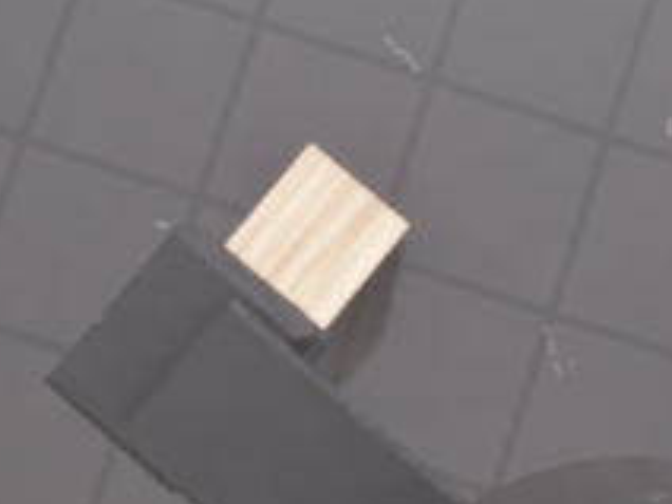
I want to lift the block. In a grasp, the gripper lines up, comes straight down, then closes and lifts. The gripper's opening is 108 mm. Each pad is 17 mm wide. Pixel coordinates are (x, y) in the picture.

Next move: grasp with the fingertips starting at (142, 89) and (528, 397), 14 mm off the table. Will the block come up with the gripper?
Yes.
